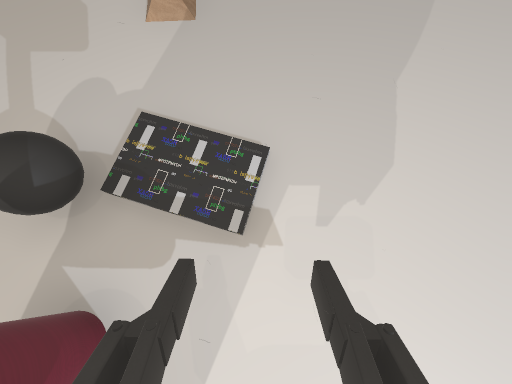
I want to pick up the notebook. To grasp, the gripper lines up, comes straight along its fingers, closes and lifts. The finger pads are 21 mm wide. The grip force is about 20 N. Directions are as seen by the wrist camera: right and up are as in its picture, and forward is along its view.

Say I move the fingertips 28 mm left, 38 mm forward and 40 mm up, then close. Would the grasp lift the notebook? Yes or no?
No
